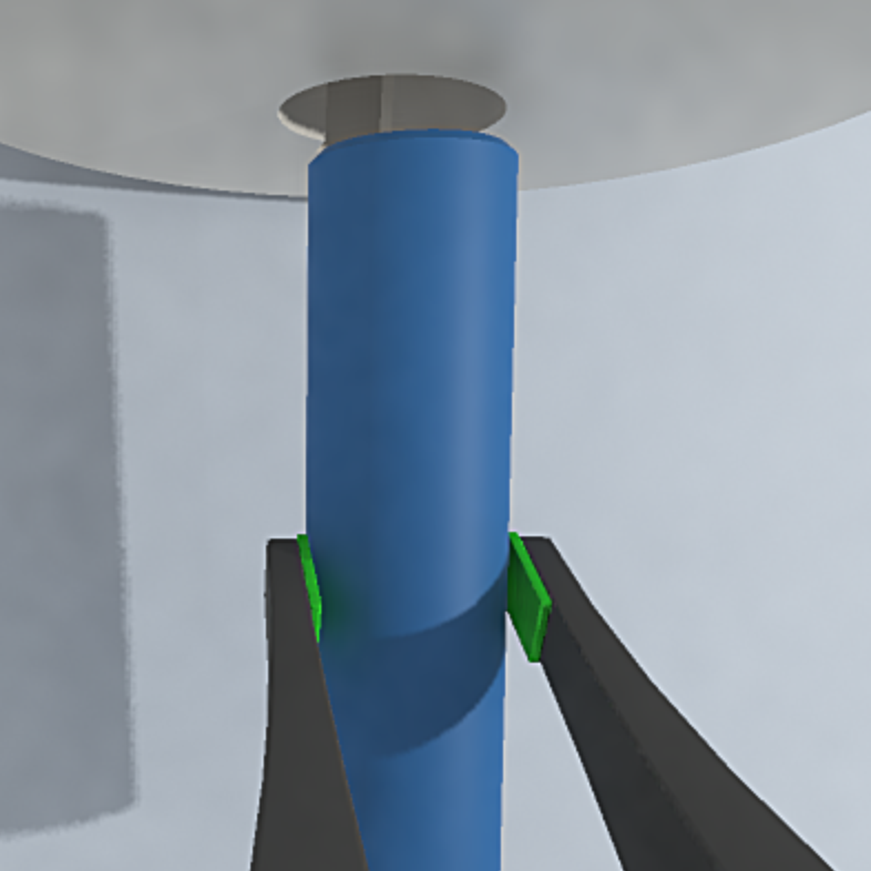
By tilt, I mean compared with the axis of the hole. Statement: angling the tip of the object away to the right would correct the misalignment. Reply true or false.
true
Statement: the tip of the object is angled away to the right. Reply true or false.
false
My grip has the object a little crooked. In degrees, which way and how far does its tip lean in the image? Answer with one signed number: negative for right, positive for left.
2°
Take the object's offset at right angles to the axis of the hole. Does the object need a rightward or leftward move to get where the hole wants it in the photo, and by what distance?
Leftward, 2.7 mm
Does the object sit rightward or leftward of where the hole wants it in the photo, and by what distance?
Rightward, 2.7 mm
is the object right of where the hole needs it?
yes
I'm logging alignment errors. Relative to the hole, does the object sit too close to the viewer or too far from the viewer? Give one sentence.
It sits too close to the viewer.
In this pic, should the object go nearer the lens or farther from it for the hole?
Farther
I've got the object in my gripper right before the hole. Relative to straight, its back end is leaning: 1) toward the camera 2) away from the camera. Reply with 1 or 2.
2
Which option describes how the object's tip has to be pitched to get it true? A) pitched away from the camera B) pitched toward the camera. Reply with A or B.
A
